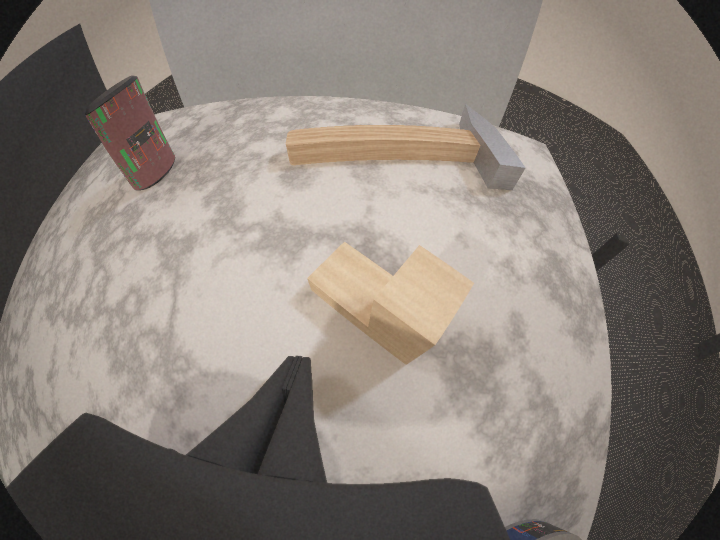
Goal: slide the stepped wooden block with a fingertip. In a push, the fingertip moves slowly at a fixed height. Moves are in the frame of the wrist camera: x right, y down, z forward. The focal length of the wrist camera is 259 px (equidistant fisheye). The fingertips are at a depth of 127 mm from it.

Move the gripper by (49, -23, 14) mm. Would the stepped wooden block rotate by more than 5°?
Yes
